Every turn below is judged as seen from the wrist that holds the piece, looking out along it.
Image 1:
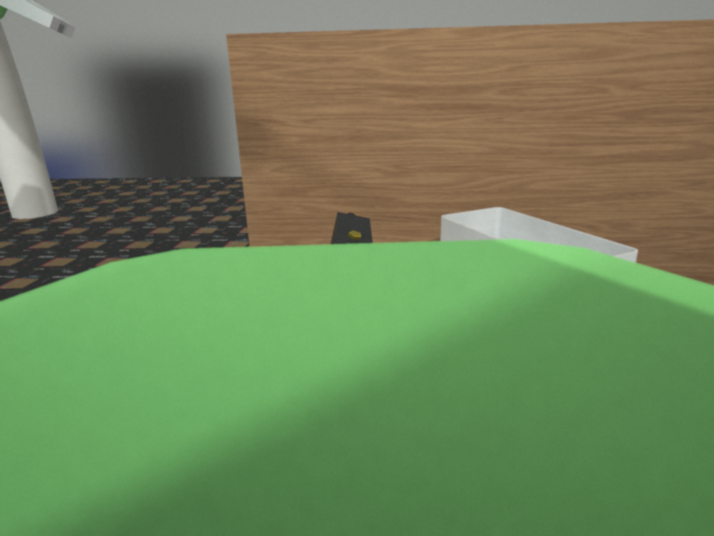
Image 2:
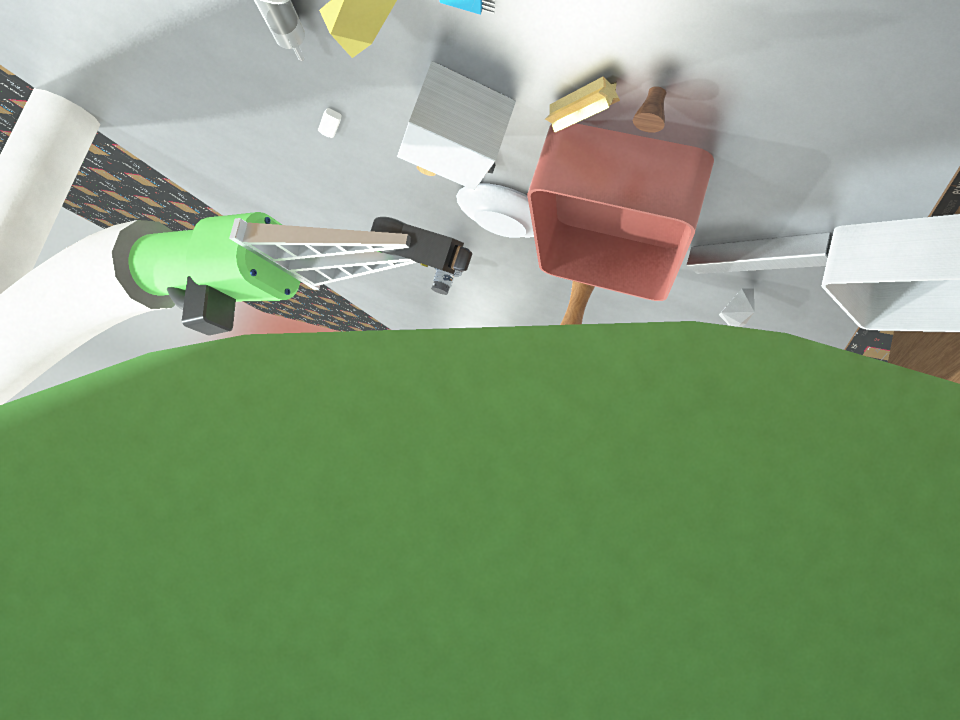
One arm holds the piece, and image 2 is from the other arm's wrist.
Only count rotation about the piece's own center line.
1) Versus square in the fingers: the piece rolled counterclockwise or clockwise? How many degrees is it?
13.9 degrees clockwise
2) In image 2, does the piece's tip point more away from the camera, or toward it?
Toward
